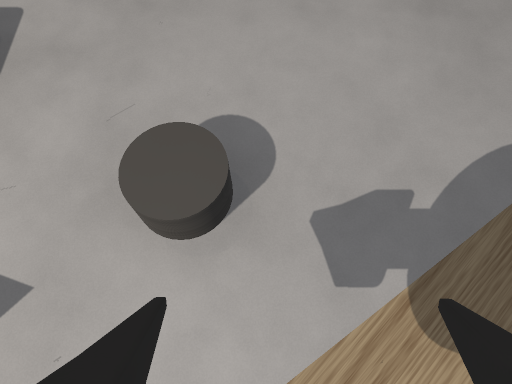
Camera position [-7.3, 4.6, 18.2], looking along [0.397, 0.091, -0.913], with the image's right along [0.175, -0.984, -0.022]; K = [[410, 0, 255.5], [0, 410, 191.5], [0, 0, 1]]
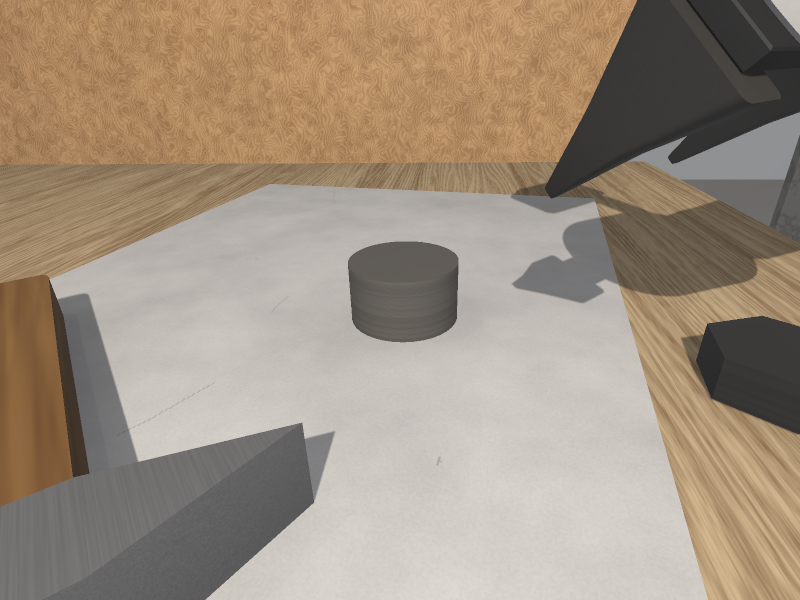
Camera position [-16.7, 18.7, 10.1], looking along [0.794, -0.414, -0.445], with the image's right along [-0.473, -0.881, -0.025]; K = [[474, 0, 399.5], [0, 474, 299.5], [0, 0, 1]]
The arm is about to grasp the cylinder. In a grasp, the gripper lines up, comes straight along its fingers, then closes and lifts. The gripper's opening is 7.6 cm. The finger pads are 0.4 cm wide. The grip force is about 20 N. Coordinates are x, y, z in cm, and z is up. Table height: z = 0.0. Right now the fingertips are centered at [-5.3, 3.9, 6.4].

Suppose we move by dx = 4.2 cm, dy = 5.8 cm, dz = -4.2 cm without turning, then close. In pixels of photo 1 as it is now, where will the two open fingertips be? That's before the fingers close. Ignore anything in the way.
[83, 196] and [260, 196]

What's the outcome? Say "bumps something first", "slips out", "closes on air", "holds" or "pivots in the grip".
holds
